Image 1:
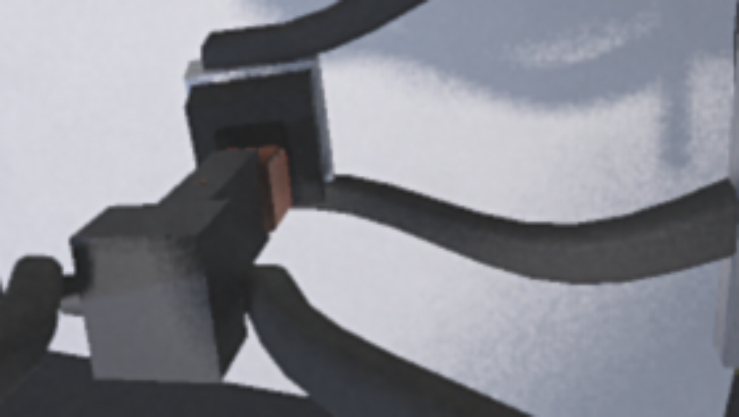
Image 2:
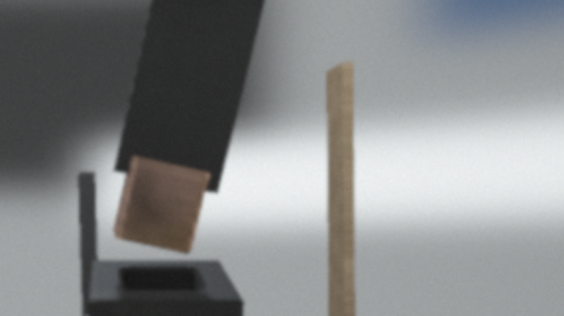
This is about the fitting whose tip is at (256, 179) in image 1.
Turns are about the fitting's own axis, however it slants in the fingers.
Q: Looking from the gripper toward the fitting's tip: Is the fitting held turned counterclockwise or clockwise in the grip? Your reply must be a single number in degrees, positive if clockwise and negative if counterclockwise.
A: -13
